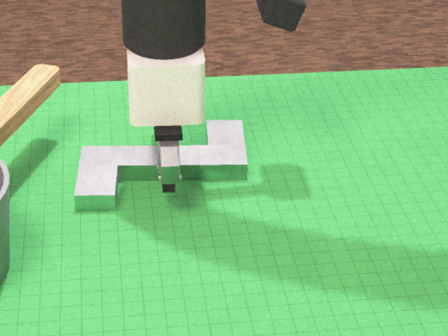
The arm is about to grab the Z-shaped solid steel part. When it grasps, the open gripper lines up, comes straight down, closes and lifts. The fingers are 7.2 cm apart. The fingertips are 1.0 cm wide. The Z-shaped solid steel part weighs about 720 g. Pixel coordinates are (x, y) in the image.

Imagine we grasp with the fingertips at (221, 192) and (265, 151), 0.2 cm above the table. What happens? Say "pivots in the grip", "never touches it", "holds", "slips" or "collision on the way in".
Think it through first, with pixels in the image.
Way in: clear.
The fingers overlap it by 1.2 cm from their tips.
They meet a corner or a slope.
That's too steep for friction to hold.
Answer: slips
